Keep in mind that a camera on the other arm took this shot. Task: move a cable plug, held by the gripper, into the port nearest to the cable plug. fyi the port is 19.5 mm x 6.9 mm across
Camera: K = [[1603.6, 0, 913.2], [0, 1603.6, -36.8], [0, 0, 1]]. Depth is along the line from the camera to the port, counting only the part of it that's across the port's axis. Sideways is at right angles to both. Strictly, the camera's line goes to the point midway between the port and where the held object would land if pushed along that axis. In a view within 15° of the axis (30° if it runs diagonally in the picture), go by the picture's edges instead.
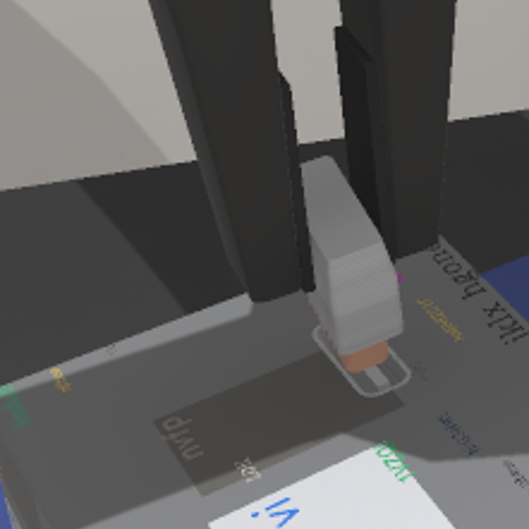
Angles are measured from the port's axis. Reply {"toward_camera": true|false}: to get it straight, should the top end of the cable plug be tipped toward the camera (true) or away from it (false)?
{"toward_camera": false}
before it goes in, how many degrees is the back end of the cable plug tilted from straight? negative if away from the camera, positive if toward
+8°
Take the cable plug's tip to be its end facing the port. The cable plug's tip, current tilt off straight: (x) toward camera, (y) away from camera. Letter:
y
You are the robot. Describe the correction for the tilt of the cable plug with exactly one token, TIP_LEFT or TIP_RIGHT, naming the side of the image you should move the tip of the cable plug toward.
TIP_LEFT
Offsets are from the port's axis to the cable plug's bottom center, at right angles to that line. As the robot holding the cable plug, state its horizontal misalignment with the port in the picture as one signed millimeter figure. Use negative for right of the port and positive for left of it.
+1.4 mm
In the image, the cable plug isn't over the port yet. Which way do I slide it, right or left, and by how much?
Right, 1.4 mm
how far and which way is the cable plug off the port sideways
1.4 mm left
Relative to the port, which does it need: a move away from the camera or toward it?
away
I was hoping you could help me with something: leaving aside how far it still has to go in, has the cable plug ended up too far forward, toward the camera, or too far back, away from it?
forward
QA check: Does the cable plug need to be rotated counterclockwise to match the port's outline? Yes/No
Yes
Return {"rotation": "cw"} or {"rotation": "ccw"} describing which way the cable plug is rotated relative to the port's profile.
{"rotation": "cw"}
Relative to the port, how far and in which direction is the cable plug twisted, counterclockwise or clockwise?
It's twisted 5° clockwise.
